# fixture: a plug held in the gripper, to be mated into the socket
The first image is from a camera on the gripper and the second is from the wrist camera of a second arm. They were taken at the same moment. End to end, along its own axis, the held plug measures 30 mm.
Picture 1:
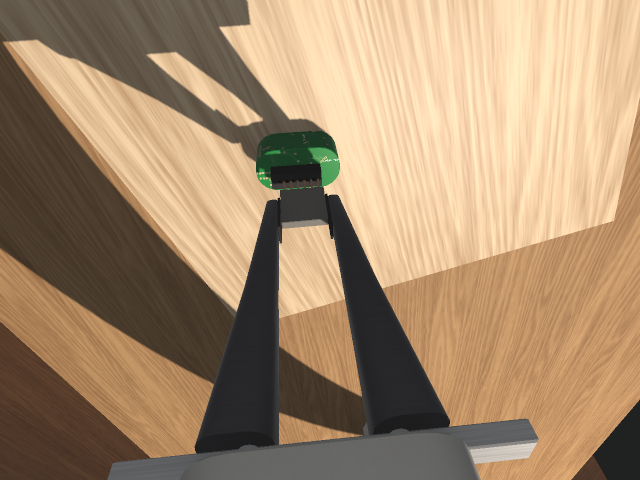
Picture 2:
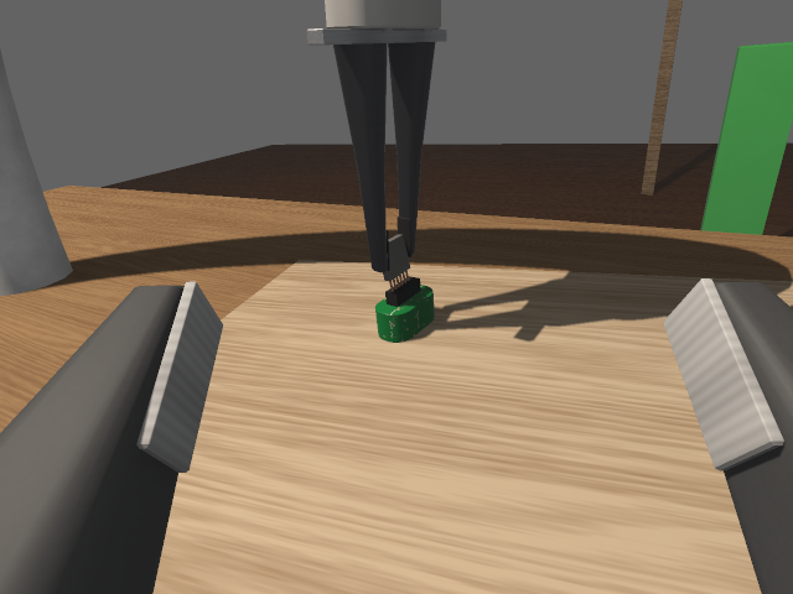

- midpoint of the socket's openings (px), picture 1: (296, 180)
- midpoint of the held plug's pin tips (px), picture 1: (301, 181)
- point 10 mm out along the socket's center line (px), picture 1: (297, 191)
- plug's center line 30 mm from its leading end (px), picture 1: (305, 223)
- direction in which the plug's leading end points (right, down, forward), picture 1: [-0.09, -0.77, 0.63]
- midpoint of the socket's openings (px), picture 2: (403, 284)
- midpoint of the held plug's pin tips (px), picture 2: (400, 285)
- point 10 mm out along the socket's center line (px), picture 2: (401, 270)
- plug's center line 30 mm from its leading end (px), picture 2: (389, 240)
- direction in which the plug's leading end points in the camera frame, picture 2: [0.22, 0.91, 0.35]
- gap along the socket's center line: 0.3 mm
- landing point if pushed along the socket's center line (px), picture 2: (400, 286)
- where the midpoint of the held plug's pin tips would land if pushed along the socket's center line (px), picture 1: (301, 180)

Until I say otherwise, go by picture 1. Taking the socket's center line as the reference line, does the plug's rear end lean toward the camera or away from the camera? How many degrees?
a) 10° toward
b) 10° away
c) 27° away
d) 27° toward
b

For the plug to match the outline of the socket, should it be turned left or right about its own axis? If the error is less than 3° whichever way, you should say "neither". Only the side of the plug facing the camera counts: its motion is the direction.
neither

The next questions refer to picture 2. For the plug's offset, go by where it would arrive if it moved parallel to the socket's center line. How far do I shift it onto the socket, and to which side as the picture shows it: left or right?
1.5 mm to the right

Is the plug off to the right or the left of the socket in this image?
The left
